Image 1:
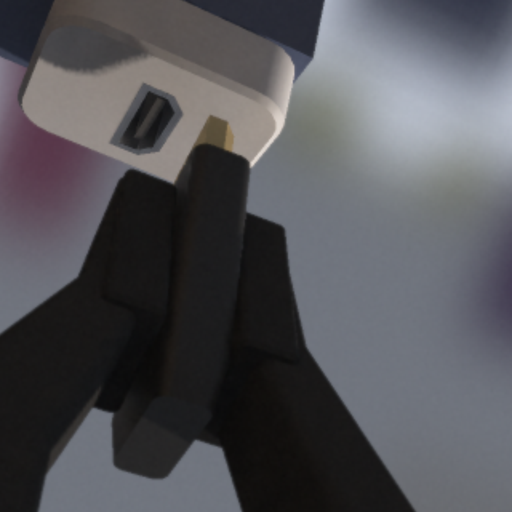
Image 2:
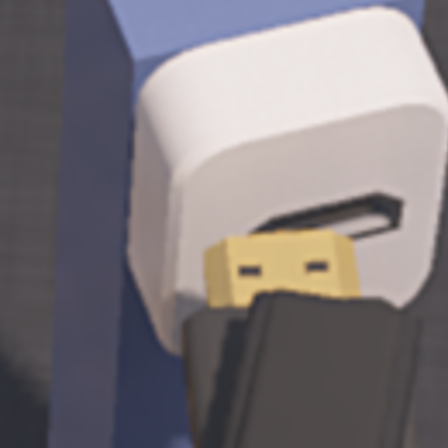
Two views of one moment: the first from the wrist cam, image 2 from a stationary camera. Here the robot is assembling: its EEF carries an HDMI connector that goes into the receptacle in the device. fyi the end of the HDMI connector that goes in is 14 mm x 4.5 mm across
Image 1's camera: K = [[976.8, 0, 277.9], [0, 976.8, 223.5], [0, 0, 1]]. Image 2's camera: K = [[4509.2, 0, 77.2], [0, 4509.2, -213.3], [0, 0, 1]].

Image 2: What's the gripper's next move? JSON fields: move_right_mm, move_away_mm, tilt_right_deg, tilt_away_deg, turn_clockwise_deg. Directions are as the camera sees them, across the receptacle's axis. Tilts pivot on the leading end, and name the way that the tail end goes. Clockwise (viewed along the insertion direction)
{"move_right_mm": 4.5, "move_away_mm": 9.7, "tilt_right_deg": 12, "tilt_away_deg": 5, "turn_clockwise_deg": 2}
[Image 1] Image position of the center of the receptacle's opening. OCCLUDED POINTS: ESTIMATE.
(148, 123)
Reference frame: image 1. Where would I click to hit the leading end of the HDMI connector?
(206, 153)
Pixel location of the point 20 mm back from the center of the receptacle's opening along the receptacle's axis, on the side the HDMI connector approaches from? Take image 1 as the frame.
(114, 235)
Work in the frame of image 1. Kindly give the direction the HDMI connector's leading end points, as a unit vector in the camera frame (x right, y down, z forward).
[0.05, -0.70, 0.71]
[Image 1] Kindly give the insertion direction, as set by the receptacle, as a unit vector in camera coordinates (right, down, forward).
[0.16, -0.82, 0.55]
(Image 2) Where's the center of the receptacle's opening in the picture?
(321, 226)
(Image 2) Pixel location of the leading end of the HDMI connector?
(277, 246)
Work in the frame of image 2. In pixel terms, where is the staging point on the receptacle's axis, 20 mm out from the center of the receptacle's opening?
(394, 393)
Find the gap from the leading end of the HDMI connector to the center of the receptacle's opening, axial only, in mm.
6.4
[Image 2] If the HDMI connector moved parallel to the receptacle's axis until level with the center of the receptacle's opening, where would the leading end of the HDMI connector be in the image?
(255, 193)
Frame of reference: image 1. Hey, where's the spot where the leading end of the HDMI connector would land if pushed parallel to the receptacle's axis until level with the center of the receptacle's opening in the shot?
(215, 119)
